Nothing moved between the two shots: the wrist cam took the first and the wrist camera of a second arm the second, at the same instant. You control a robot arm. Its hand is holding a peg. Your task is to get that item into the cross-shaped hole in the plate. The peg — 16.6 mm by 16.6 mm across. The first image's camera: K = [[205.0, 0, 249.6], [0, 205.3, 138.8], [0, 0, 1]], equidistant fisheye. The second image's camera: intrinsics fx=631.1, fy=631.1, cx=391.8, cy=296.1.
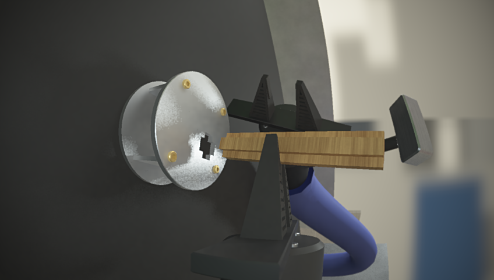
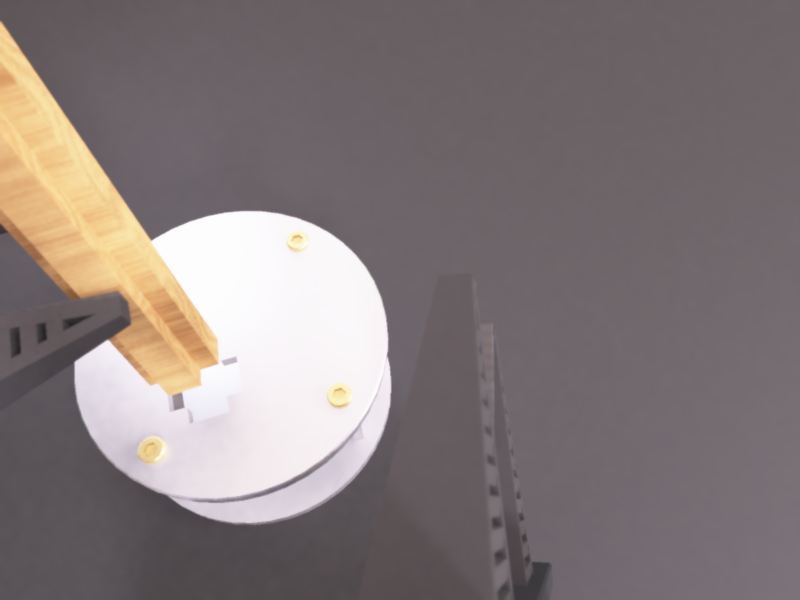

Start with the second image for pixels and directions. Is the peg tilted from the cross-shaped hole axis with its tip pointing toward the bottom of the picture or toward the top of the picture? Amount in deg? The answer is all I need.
Down, 12 deg
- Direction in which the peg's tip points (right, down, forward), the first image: [-0.78, 0.00, 0.62]
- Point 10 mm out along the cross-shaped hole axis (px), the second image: (192, 369)
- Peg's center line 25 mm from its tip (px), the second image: (131, 294)
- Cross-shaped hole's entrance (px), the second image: (203, 383)
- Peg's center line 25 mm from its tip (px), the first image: (257, 147)
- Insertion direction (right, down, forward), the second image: [0.02, 0.46, 0.89]
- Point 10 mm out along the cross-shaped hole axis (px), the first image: (219, 146)
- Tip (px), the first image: (228, 146)
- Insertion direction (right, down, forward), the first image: [-0.92, 0.03, 0.40]
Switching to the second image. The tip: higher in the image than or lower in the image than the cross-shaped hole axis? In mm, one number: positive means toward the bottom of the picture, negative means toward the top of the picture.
0.8
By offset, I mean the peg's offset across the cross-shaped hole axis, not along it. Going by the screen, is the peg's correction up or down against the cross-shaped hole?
The correction is up on the screen.
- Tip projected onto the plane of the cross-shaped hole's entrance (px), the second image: (205, 386)
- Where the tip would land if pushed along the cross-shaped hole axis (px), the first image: (208, 146)
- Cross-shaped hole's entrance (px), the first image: (207, 146)
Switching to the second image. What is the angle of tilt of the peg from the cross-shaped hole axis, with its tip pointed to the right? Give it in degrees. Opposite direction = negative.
9
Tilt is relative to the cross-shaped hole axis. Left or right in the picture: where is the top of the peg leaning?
Left
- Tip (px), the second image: (184, 361)
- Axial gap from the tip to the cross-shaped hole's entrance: 16.9 mm
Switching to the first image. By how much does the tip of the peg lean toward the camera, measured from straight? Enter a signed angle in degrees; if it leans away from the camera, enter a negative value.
-15°
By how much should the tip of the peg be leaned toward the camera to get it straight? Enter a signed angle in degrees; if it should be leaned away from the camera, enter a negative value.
15°
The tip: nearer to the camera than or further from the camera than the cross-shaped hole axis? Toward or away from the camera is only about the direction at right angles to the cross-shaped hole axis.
Further
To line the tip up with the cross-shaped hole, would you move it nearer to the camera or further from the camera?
Nearer
